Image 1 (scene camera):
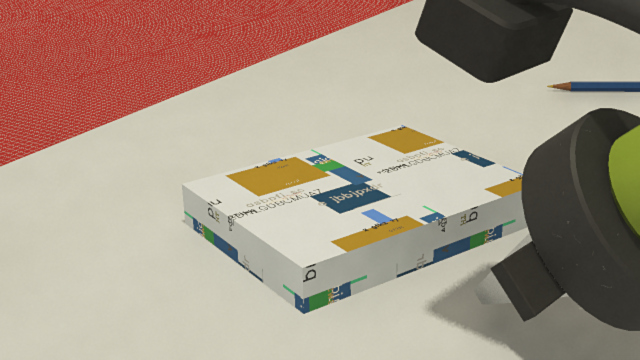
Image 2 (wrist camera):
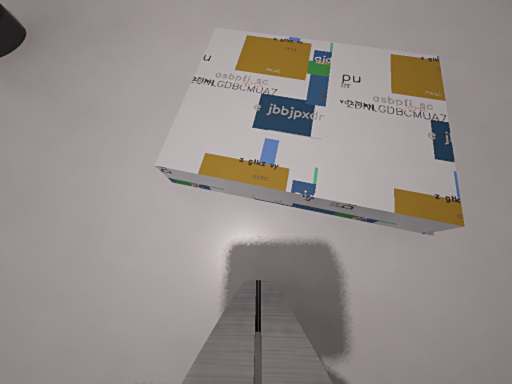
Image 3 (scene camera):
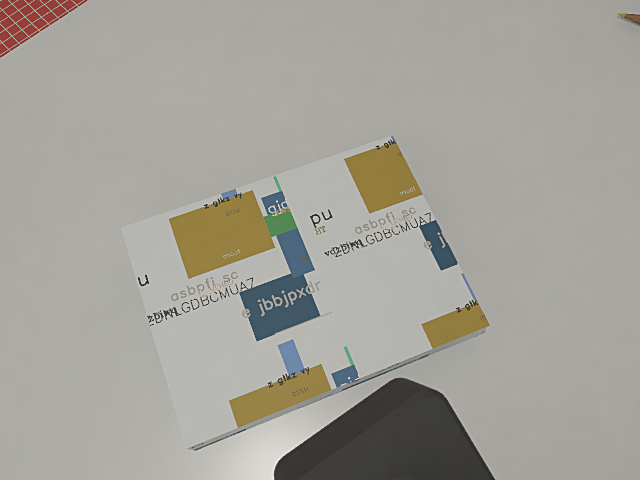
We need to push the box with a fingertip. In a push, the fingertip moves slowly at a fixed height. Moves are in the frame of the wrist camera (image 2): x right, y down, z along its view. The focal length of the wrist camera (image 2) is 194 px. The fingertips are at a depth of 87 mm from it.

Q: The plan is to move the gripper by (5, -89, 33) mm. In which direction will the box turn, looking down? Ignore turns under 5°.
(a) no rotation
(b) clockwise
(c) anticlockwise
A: b
